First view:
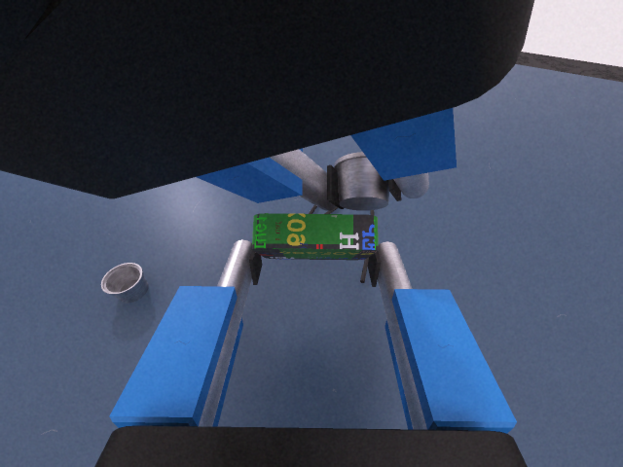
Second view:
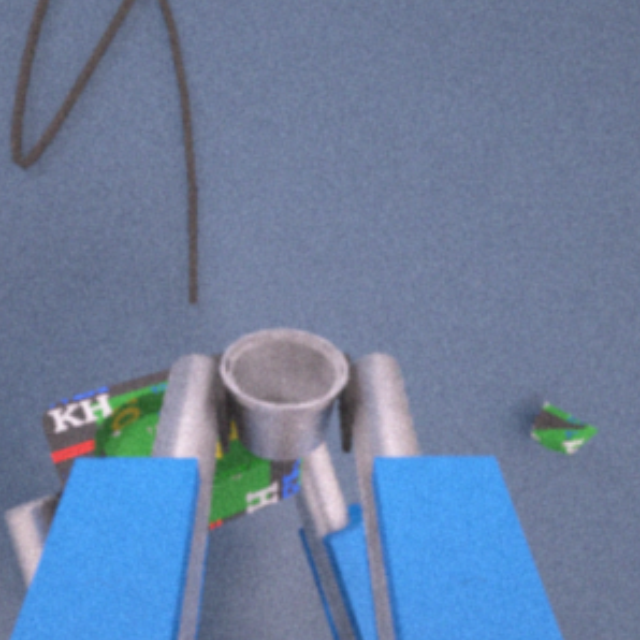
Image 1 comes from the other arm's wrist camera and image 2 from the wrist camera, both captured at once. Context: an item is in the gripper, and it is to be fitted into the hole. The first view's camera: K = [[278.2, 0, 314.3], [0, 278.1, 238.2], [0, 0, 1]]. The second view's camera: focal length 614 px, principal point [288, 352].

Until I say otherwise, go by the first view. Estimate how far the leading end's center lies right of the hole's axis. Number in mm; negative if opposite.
26.4
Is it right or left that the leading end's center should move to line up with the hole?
Left
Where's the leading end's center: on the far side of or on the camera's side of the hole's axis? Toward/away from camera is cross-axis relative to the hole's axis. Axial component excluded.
Camera's side
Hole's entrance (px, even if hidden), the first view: [310, 224]
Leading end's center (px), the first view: [363, 204]
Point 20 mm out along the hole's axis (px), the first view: [310, 188]
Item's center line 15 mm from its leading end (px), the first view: [363, 174]
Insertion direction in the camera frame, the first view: [-0.01, 0.98, -0.18]
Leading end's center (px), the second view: [281, 426]
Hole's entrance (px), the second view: [163, 434]
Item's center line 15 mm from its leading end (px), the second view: [283, 379]
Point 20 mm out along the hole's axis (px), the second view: [153, 373]
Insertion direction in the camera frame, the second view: [-0.01, 0.80, 0.60]
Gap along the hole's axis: 6.1 mm
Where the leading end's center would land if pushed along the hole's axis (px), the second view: [280, 443]
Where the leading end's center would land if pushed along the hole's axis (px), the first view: [363, 216]
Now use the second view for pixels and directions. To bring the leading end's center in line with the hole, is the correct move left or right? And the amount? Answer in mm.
Left, 29.5 mm
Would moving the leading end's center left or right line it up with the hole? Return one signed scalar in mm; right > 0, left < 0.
-29.5
